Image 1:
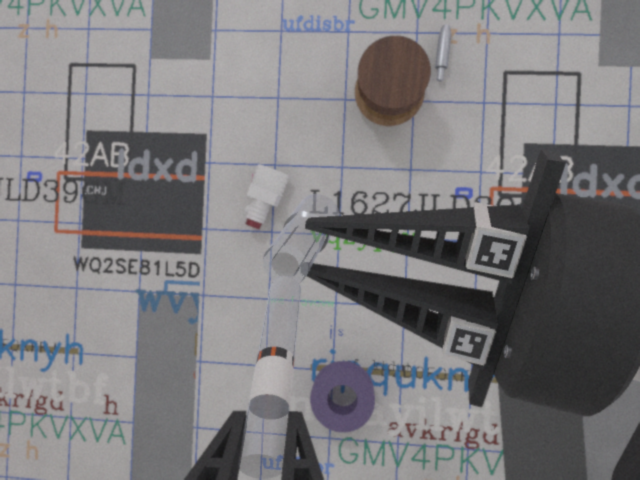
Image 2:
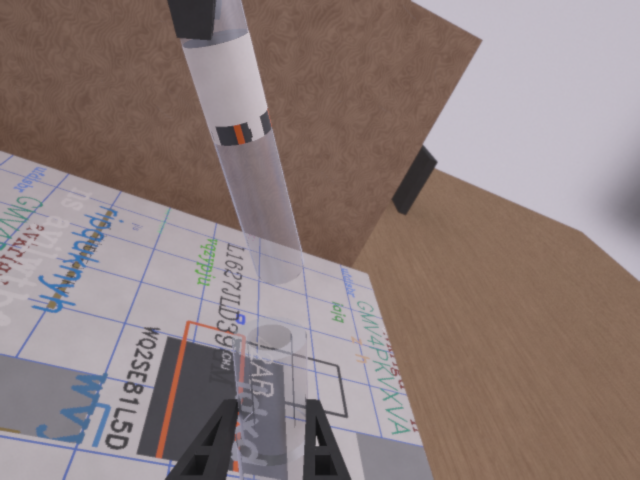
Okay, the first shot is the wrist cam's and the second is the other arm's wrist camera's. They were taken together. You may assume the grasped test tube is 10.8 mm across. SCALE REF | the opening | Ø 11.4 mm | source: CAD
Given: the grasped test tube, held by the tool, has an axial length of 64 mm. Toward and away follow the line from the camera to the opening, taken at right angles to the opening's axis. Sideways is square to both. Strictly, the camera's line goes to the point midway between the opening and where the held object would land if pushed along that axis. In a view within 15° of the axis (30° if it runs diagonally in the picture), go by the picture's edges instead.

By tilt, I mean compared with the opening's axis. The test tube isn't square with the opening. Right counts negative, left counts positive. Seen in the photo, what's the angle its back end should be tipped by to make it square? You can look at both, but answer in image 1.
15°

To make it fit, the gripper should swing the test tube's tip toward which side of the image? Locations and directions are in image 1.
Right

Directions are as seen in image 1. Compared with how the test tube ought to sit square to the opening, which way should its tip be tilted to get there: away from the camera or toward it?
Away from the camera

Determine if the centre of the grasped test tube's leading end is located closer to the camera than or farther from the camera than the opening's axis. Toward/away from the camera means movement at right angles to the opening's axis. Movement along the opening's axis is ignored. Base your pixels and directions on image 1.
Closer

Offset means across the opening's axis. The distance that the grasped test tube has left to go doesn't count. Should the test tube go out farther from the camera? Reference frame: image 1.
Yes

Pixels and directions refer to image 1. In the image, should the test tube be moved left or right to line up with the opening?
Left
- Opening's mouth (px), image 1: (285,265)
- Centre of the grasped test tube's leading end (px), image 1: (285,286)
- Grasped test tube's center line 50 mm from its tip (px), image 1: (268,412)
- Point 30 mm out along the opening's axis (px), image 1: (259,304)
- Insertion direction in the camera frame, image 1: [0.23, -0.40, 0.89]
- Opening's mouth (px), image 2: (269,336)
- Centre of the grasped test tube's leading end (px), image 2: (281,269)
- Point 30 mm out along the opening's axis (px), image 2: (263,225)
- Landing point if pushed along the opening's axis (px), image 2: (284,353)
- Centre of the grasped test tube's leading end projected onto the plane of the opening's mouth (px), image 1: (302,259)
